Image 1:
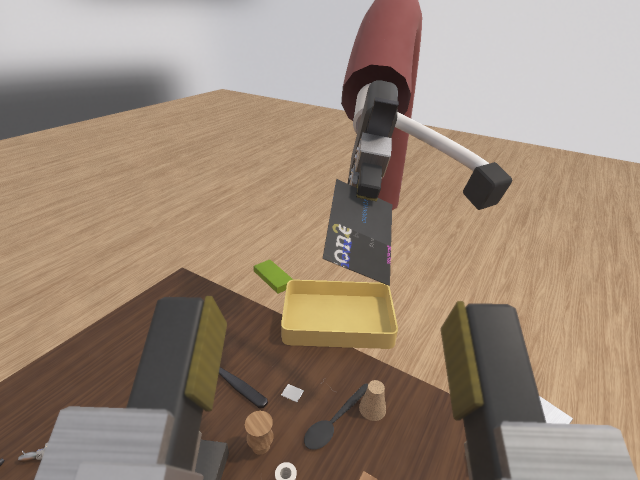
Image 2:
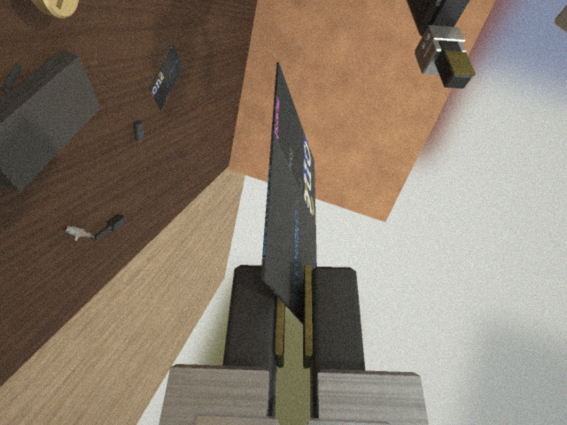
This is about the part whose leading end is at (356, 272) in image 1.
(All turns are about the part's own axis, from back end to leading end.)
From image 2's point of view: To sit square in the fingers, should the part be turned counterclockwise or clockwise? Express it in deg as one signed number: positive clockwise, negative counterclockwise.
17
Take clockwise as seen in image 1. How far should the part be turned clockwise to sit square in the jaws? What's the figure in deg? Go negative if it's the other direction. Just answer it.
-17
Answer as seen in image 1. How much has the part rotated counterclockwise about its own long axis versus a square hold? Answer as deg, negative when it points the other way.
-17
